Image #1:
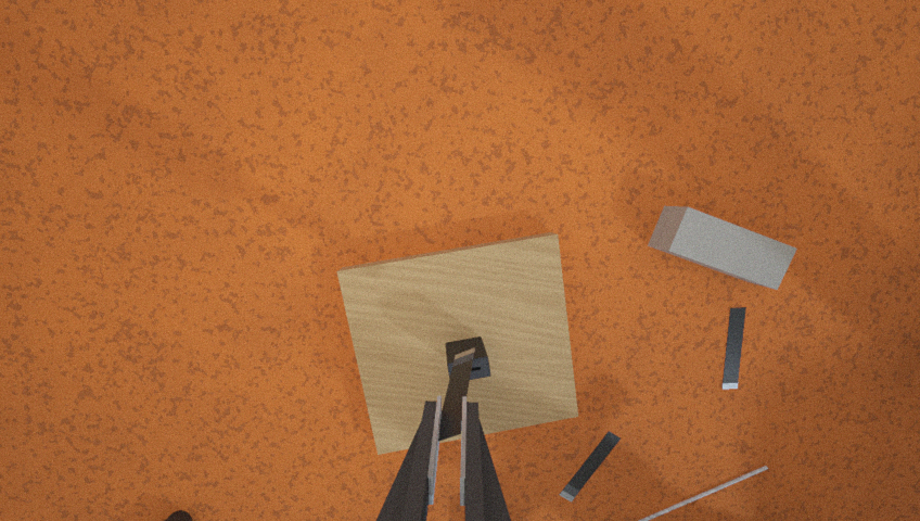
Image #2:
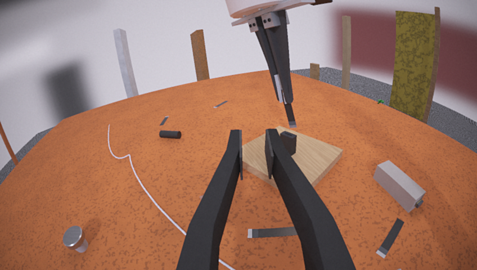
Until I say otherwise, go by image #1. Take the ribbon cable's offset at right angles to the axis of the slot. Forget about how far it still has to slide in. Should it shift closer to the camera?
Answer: No
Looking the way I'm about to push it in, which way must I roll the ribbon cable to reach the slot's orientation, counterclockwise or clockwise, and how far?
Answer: Clockwise, 18°.
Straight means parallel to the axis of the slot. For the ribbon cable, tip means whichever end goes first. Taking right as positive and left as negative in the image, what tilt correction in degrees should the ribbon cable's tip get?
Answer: -13°
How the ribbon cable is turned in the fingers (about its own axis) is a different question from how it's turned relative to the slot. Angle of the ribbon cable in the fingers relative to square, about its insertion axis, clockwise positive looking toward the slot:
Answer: -28°
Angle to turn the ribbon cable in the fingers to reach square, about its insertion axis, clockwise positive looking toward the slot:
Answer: +28°
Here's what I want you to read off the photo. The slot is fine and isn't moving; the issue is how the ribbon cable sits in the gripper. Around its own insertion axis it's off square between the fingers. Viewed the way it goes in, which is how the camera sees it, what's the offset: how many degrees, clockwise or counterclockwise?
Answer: 28 degrees counterclockwise
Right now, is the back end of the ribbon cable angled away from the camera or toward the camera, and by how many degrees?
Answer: Away from the camera, 6 degrees
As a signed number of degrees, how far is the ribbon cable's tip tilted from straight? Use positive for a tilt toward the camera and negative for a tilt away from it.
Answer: +6°
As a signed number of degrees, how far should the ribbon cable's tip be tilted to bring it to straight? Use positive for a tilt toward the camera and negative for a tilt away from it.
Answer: -6°
